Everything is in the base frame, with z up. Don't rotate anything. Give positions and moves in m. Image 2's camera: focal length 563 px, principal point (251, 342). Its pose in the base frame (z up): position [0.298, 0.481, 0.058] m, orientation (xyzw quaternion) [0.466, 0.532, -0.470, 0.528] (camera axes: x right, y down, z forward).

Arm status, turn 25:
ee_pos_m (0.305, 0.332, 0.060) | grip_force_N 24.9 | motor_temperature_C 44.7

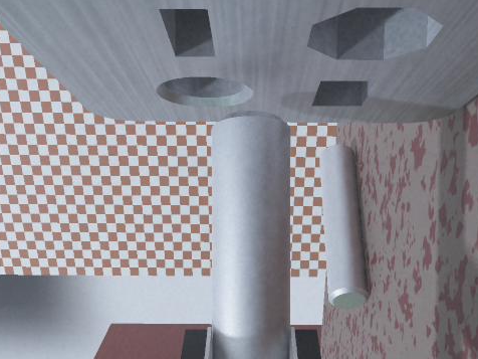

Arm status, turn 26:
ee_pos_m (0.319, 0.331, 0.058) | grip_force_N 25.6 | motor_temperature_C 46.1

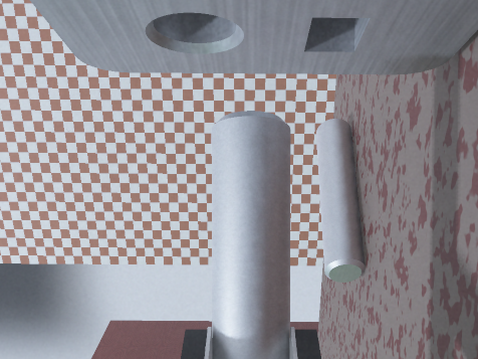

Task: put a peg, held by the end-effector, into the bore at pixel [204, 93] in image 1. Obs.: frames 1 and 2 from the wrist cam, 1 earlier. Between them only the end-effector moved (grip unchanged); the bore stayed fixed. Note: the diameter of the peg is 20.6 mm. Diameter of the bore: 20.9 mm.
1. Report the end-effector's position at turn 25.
(0.305, 0.332, 0.060)
